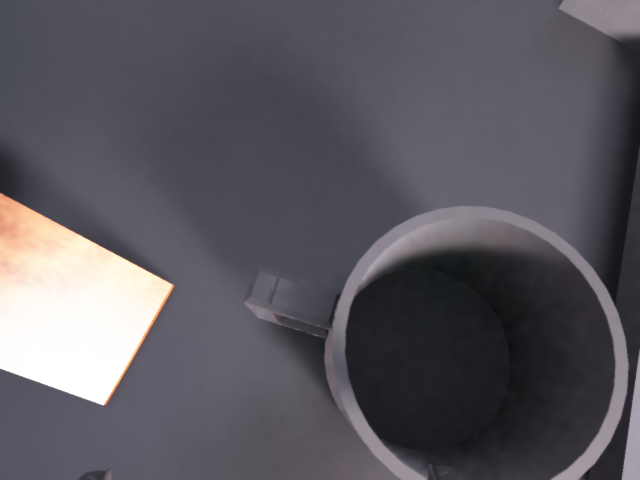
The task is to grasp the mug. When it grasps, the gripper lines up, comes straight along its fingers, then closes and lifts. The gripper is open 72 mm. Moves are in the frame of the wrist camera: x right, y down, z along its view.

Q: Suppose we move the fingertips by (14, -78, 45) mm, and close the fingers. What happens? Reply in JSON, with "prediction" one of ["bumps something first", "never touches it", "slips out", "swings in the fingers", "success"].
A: {"prediction": "never touches it"}

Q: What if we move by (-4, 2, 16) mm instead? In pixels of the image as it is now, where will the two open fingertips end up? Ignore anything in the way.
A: (122, 455) and (399, 452)
